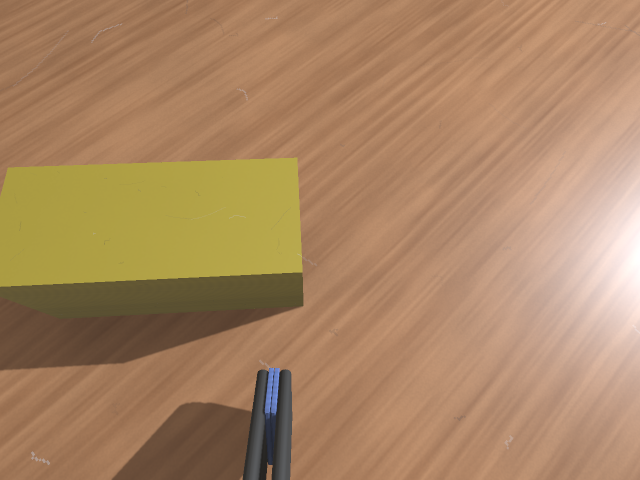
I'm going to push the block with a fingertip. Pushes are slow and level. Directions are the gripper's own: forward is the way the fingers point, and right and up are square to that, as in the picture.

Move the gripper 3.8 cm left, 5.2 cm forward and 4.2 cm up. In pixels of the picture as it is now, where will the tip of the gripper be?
(180, 206)

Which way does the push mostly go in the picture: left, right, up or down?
up

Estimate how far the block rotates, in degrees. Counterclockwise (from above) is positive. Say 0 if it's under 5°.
43
